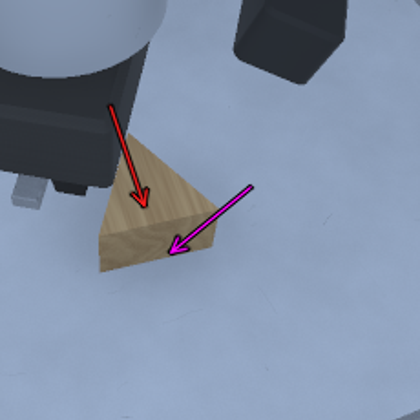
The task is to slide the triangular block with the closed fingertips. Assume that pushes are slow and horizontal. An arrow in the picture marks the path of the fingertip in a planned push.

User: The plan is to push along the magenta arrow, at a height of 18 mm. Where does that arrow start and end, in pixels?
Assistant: From [250, 187] to [171, 252]

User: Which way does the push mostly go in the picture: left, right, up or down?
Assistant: left

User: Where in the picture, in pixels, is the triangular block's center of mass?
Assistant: [147, 210]

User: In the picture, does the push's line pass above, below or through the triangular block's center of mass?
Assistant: Below it

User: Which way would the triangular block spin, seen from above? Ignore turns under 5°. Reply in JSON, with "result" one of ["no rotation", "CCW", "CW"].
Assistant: {"result": "CW"}
